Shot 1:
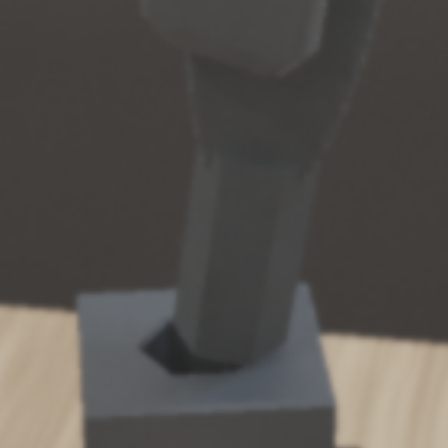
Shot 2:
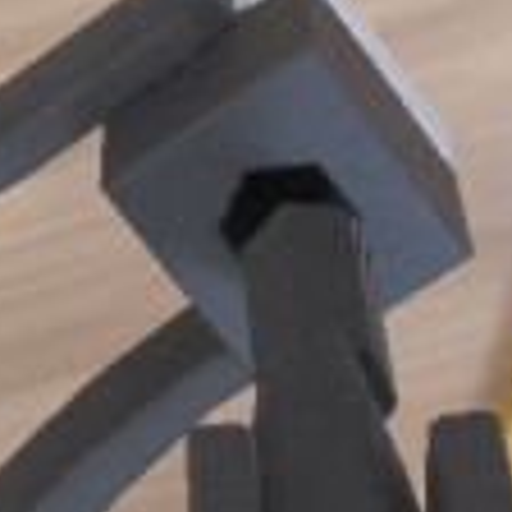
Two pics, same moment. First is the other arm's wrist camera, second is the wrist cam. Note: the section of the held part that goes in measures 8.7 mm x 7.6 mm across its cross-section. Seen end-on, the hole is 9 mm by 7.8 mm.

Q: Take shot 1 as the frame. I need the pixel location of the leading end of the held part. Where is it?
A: (228, 335)

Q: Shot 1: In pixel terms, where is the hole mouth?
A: (200, 344)

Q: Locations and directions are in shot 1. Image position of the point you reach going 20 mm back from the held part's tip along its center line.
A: (267, 100)

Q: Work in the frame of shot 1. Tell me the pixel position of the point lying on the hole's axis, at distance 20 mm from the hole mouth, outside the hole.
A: (199, 104)

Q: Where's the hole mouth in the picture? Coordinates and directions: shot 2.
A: (287, 223)

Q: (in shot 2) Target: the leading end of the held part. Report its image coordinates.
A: (306, 252)

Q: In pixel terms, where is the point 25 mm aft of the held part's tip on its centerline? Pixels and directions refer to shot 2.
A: (338, 481)

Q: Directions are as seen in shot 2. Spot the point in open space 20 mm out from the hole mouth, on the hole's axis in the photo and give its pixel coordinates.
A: (300, 361)

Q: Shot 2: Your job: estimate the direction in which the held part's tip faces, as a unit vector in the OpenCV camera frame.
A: [0.02, -0.54, 0.84]

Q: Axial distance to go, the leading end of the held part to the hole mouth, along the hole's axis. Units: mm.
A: 0.7 mm

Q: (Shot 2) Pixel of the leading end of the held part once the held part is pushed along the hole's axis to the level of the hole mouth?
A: (306, 248)

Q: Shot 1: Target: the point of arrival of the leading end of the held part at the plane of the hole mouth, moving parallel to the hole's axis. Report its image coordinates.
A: (228, 342)

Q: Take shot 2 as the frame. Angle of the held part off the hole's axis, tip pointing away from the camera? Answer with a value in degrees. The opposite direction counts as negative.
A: -8

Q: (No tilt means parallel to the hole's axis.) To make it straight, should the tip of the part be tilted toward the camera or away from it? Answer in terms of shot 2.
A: The tip should be tilted 8° away from the camera.

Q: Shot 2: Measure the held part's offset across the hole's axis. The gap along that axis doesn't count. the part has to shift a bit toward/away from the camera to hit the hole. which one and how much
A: toward, 1.9 mm

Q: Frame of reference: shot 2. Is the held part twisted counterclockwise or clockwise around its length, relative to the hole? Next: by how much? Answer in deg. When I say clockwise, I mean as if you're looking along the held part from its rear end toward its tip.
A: Clockwise, 13°

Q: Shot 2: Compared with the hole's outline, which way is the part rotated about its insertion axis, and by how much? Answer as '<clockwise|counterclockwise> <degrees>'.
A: clockwise 13

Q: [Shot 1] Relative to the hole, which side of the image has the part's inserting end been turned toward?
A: Left

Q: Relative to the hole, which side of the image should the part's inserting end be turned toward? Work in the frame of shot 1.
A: Right
